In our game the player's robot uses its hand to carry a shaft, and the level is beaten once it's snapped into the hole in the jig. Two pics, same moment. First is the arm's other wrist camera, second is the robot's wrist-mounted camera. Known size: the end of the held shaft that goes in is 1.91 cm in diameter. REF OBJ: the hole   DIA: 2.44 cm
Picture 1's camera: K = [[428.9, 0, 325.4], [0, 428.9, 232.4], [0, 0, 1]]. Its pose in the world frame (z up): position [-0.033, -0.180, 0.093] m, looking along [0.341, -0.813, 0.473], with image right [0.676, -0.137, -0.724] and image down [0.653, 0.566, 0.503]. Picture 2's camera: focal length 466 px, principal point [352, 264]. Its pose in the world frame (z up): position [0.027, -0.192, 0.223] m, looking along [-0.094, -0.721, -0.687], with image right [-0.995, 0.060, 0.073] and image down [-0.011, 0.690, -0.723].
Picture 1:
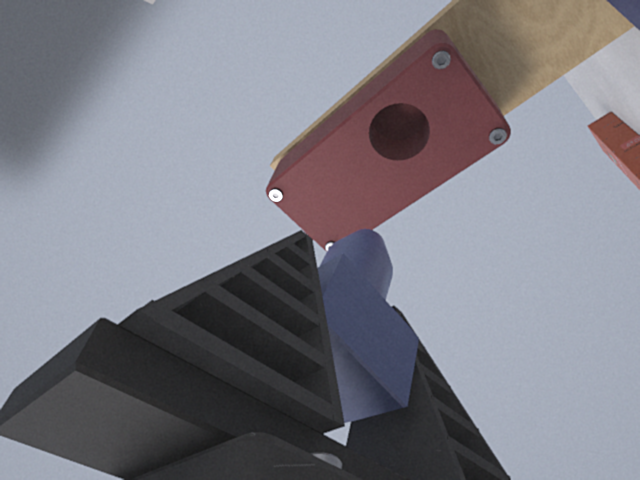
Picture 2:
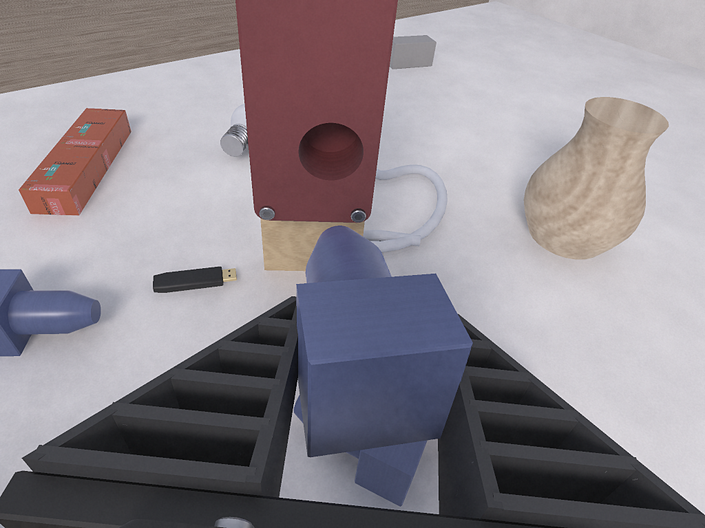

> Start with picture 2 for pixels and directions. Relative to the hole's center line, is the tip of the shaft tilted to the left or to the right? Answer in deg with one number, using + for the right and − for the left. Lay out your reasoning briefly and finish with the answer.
Tip at [337, 242]
50 mm back along its center line: [385, 406]
If it were straight, that would be at [344, 425]
The difference has a component of 40.6 px to the right
At about 5.67 px/mm, that's 40.6 / 5.67 = 7.2 mm
Its tail end leans asin(7.2 / 50) = 8° that way, so its tip points to the left
=> -8
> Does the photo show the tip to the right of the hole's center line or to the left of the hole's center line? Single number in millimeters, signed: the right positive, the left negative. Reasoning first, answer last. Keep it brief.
Tip at [337, 242], hole at [331, 152]
Gap along the axis ≈ 65.1 mm
Pushed straight in, it lands at [333, 123]
Its miss has a component of 2.9 px to the right
Scale that way ≈ 2.73 px/mm
Offset = 2.9 / 2.73 = 1.1 mm
=> +1.1
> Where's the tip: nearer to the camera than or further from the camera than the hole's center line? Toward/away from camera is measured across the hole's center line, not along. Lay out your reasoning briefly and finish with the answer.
Picture 2: tip at [337, 242], hole at [331, 152]
Picture 1: tip at [367, 243], hole at [399, 133]
Let g be the gap along the axis, d the offset away from picture 2's camera, and s the offset to the right in picture 2
s ≈ 1.1 mm
In picture 2 it looks 22.4 mm out along the axis: 0.5 g + 0.86 d - 0.01 s = 22.4
In picture 1 it looks 31.0 mm out along the axis: 0.38 g - 0.6 d - 0.7 s = 31.0
Solving: g = 65.0 mm, d = -11.8 mm
=> Nearer
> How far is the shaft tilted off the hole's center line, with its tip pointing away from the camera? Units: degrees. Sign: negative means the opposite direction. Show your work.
If it were straight, the shaft would be seen about 41° from end-on
It's seen about 36° from end-on
Its tail end leans 41 - 36 = 5° nearer to the camera, so its tip points further from the camera
=> +5
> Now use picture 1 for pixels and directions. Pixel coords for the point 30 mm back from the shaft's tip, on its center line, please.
[339, 313]
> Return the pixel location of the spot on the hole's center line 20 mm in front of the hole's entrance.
[399, 154]
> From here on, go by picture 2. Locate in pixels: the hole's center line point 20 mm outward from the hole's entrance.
[332, 183]
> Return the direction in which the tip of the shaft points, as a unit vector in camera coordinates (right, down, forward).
[-0.19, -0.60, 0.77]
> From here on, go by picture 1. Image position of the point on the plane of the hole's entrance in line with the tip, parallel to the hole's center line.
[375, 150]
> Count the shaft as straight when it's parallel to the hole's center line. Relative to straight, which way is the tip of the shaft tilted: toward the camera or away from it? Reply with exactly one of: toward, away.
away
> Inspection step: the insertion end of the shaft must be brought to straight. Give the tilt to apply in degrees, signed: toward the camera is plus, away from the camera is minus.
2°
